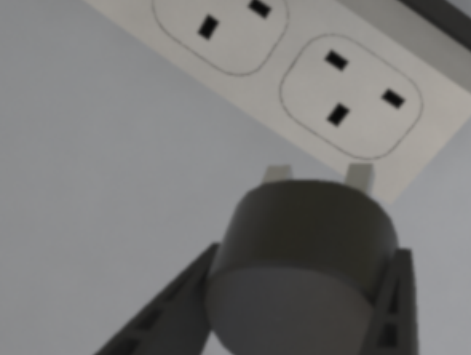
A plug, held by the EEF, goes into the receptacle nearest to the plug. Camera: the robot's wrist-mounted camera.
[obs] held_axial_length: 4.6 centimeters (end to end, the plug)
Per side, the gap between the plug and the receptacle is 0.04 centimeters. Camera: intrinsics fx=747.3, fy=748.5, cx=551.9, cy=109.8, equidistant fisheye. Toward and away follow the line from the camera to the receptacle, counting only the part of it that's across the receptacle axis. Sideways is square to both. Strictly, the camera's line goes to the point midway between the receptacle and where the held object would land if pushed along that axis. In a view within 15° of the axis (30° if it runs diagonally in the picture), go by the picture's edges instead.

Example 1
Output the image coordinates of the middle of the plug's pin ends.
(327, 198)
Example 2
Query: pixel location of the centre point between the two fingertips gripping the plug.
(311, 263)
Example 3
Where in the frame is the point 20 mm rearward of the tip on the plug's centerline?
(313, 249)
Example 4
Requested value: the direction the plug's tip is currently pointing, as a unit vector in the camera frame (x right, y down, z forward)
[-0.06, -0.53, 0.85]
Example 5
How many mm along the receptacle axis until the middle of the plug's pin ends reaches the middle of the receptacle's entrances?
51.5 mm
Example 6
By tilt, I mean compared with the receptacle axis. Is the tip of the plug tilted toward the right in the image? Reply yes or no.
no
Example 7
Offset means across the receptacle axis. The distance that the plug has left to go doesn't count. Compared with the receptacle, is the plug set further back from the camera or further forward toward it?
Further forward
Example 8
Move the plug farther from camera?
Yes
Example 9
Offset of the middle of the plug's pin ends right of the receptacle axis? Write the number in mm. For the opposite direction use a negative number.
4.5
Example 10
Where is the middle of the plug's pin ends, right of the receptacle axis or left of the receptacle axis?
Right
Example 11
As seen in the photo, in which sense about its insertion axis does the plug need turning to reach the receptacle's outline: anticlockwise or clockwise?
clockwise
